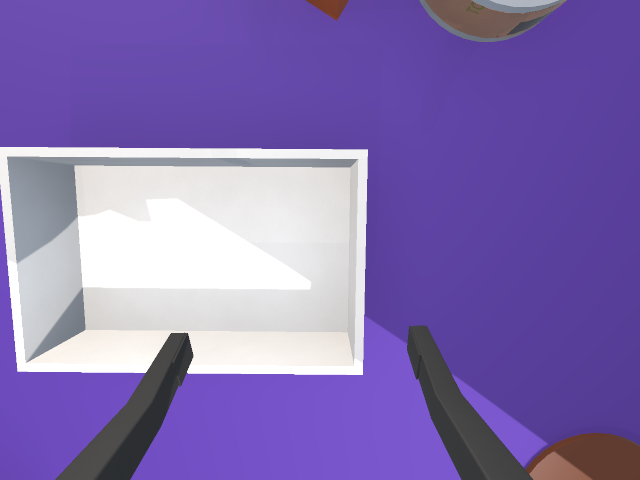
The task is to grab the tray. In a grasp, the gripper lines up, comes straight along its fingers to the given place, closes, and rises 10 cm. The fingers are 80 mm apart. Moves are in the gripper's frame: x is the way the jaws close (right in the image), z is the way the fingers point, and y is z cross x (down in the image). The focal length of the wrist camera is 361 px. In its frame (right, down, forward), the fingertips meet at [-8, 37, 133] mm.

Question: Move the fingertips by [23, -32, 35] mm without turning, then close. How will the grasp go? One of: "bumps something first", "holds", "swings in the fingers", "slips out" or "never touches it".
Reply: never touches it

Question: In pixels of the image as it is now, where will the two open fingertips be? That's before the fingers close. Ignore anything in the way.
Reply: [258, 224] and [450, 217]

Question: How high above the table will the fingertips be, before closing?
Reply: 52 mm

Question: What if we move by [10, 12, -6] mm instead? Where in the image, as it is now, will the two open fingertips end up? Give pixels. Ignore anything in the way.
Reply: [218, 379] and [435, 372]

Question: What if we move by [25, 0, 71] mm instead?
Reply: [278, 251] and [425, 246]
